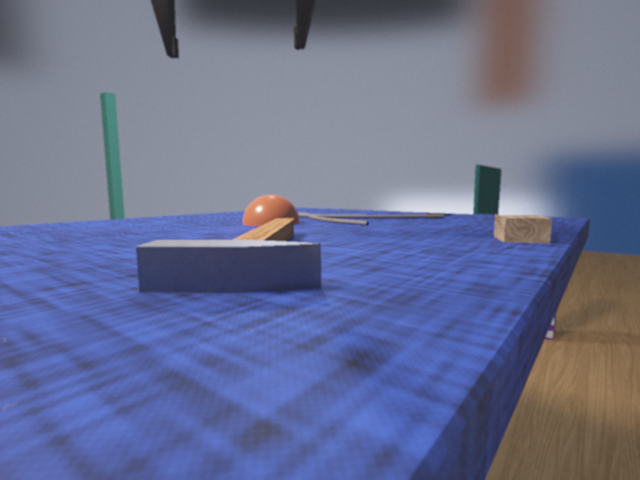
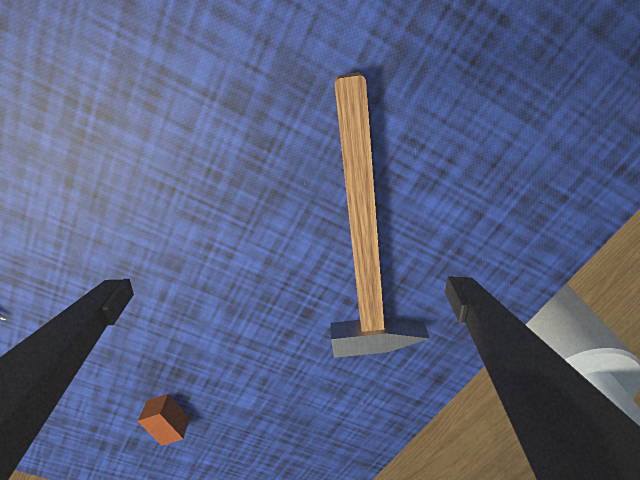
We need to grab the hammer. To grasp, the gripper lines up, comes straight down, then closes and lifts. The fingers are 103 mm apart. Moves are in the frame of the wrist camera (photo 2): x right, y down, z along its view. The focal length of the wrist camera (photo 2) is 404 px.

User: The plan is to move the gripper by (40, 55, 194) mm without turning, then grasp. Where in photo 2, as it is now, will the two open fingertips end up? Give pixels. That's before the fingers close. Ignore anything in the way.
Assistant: (293, 327) and (420, 326)

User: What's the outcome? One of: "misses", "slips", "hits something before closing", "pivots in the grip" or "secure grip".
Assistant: secure grip
